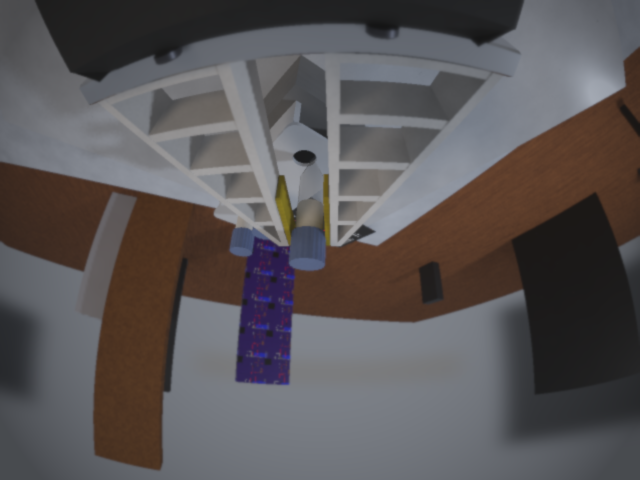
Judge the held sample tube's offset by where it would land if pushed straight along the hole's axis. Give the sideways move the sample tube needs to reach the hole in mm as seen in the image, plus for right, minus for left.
-4.1 mm
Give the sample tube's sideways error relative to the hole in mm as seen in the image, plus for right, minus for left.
+4.1 mm
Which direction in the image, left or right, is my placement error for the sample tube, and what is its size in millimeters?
Right, 4.1 mm
